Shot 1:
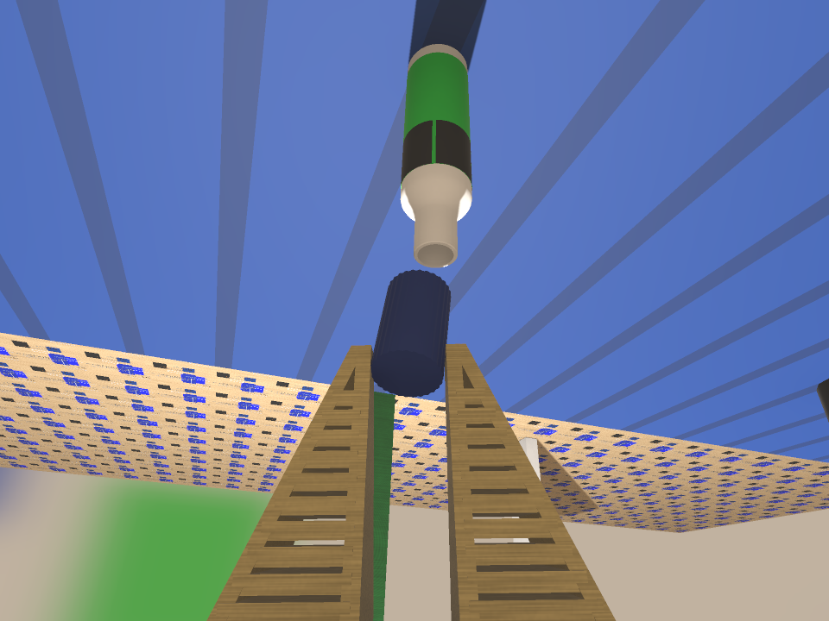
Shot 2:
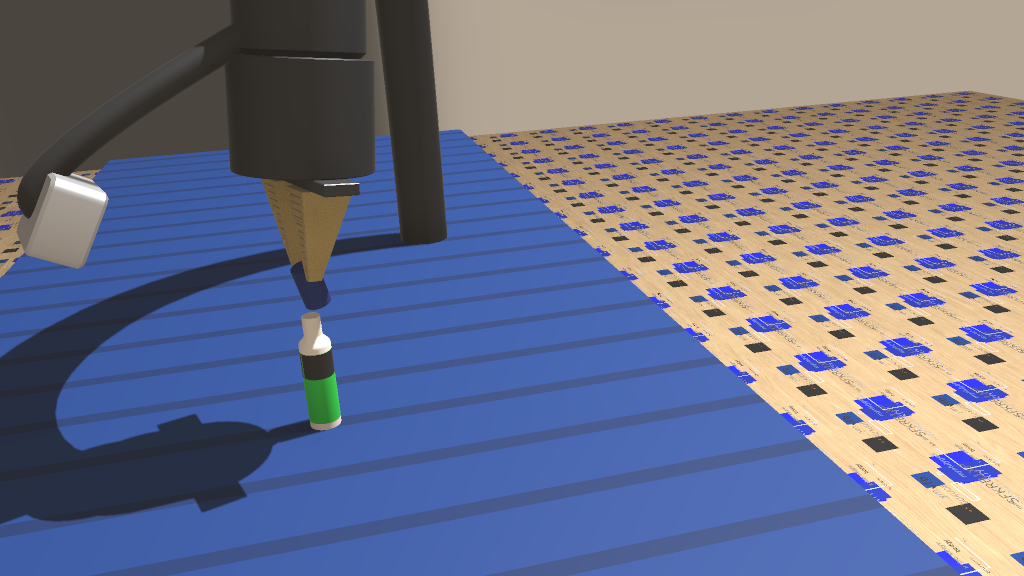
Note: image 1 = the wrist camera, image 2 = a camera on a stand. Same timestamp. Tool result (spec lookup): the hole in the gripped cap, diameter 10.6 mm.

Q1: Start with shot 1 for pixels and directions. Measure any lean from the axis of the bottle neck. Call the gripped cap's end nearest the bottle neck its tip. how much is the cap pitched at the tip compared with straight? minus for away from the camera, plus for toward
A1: -15°
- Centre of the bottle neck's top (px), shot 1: (435, 255)
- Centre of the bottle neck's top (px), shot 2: (310, 315)
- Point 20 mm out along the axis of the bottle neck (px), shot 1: (434, 332)
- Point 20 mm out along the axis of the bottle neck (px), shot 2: (305, 281)
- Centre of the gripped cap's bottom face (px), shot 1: (419, 294)
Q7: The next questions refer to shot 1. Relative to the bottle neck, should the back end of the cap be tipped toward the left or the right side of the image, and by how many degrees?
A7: Toward the right side, 5 degrees
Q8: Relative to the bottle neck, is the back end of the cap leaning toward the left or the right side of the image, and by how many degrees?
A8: Toward the left side, 5 degrees
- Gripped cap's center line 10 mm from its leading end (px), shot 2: (312, 287)
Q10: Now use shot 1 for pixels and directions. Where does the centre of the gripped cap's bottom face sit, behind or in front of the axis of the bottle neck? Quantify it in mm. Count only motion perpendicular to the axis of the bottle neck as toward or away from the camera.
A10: 4.3 mm behind
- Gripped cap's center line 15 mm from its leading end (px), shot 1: (411, 342)
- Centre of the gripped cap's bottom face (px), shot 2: (318, 302)
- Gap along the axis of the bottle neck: 7.9 mm
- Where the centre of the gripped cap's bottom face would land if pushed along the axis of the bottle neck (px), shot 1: (420, 266)
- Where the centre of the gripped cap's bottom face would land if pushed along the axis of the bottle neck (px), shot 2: (320, 315)
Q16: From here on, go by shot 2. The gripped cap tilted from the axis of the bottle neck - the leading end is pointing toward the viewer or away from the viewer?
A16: Away
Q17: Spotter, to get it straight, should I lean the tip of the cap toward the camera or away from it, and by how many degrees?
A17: Toward the camera, 9°
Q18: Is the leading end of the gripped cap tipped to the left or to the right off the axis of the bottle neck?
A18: Right
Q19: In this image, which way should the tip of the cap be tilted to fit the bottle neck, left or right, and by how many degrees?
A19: Left, 12 degrees
